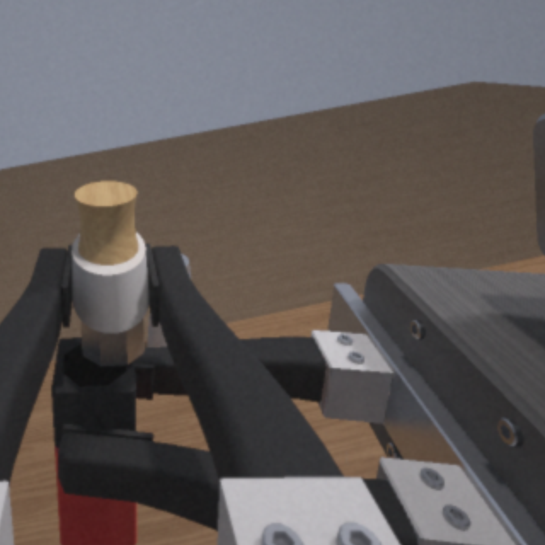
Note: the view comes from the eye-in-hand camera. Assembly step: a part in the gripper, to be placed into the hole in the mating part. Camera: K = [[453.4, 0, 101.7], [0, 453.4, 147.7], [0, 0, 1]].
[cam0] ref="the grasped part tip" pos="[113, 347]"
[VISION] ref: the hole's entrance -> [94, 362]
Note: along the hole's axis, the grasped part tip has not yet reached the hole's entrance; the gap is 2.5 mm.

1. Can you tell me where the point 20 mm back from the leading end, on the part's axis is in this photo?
[109, 277]
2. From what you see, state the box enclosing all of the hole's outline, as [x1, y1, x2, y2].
[62, 342, 126, 386]
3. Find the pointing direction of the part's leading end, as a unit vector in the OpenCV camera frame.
[0.05, 0.99, 0.15]
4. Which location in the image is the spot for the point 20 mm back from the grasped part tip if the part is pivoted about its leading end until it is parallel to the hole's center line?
[111, 280]
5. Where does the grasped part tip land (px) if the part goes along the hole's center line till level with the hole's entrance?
[113, 356]
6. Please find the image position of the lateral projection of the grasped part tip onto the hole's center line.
[94, 354]
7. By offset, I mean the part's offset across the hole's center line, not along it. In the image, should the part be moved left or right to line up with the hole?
Left
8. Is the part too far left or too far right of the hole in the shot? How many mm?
Right, 5.1 mm
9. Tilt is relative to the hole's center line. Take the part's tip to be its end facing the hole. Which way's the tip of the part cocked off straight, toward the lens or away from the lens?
Toward
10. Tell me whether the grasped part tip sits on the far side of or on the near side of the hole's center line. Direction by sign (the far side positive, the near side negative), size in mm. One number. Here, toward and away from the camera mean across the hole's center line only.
2.4
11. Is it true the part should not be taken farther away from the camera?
Yes
